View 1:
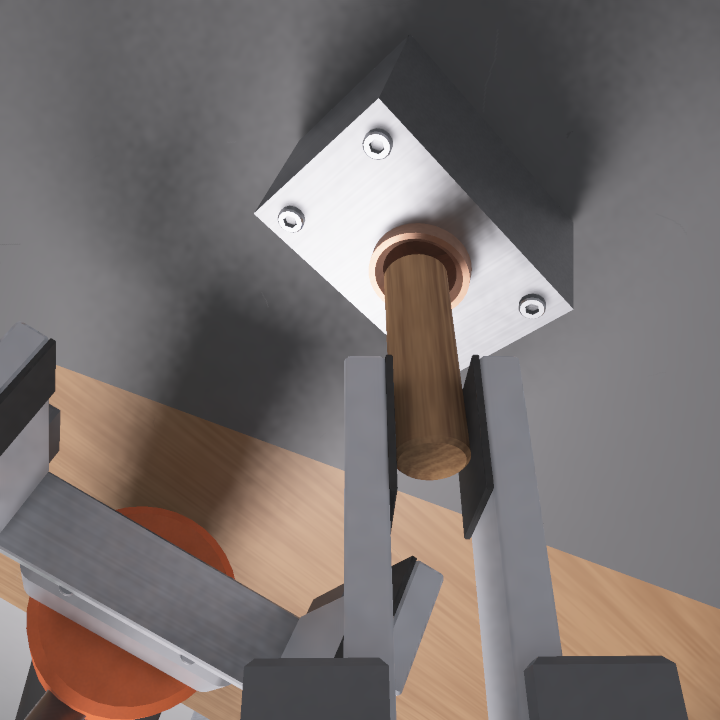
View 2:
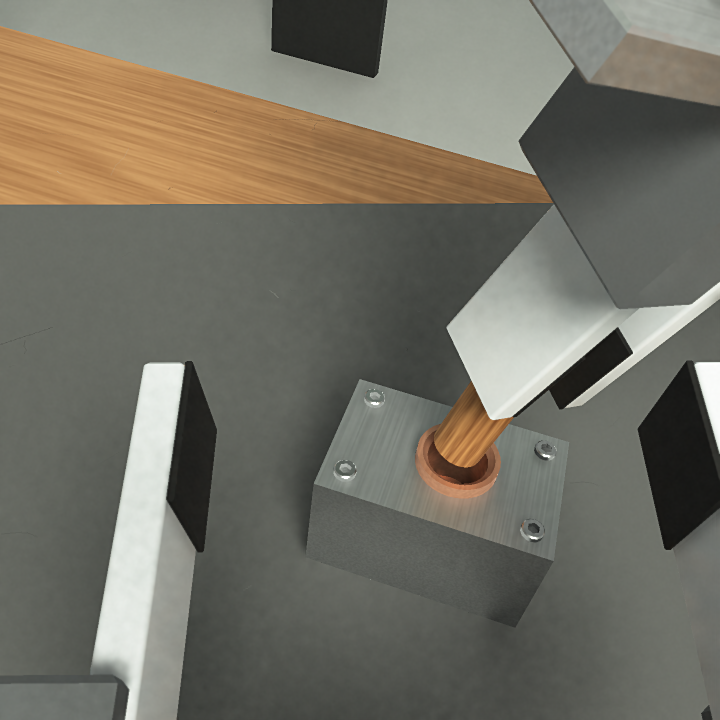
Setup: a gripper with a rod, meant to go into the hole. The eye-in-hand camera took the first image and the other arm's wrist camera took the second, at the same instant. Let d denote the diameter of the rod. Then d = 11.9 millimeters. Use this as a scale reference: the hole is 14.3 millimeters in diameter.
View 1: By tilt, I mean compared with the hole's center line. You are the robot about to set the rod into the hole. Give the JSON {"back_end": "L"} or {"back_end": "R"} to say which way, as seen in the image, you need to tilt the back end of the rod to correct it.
{"back_end": "L"}

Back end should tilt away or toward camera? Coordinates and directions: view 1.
toward

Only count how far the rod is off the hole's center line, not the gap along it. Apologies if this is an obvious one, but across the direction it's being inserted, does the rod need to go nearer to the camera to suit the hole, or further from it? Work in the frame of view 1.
further

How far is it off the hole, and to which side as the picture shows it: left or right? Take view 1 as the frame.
0.6 mm to the left

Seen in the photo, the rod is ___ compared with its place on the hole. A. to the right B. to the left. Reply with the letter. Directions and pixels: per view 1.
B
